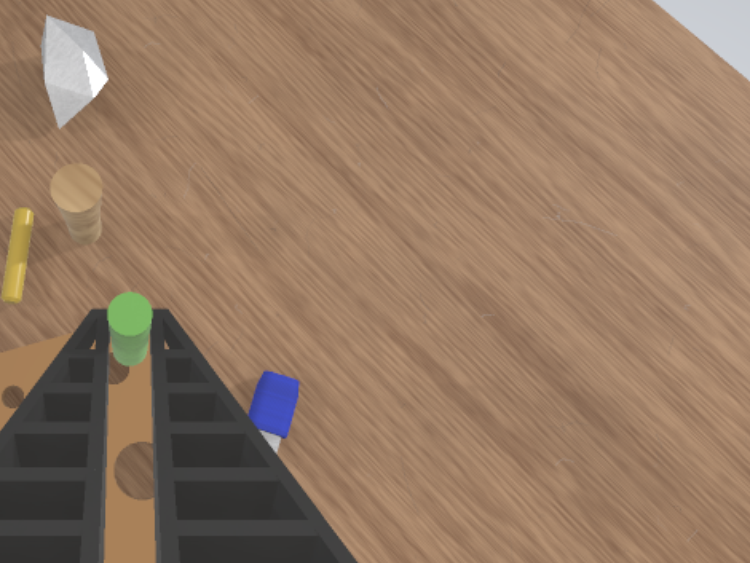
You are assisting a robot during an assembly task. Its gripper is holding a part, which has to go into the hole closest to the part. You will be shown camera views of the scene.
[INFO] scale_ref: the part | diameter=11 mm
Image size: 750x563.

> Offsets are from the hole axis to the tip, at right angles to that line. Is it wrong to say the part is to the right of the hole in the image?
No
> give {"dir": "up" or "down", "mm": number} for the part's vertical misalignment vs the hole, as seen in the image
{"dir": "down", "mm": 1}
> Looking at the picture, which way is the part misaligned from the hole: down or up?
Down
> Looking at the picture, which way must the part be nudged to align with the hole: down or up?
Up
